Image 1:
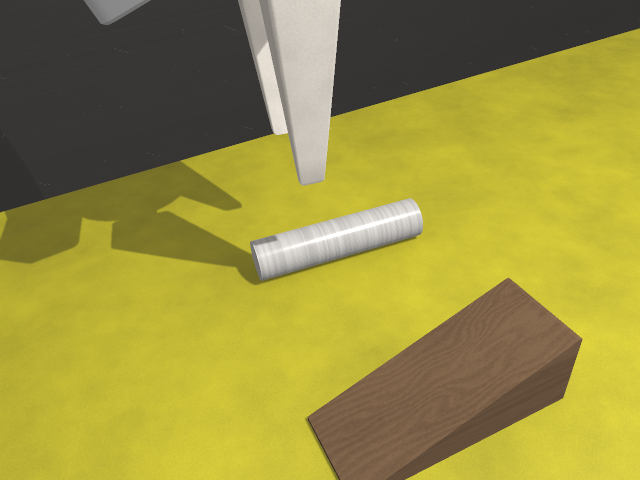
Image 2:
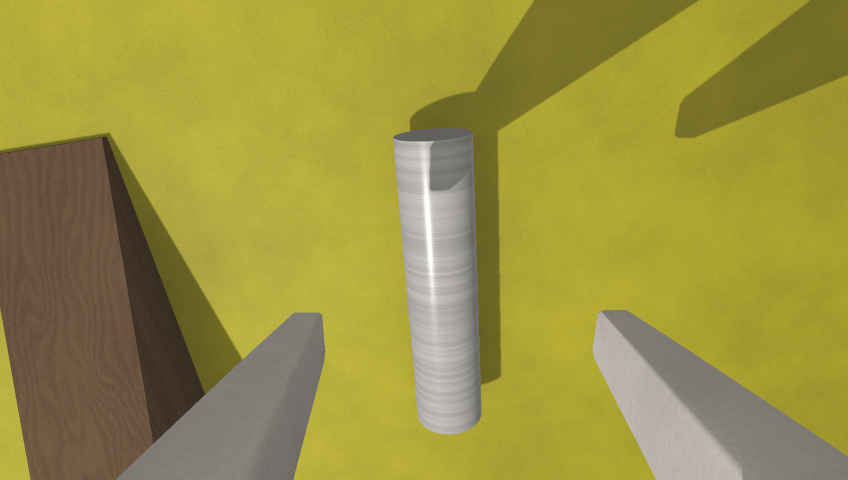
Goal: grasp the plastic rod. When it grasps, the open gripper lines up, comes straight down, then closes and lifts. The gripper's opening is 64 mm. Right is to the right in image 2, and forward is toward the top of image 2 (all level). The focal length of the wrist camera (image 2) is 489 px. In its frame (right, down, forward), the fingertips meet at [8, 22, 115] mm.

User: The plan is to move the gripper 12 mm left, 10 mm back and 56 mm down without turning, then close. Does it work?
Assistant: No.
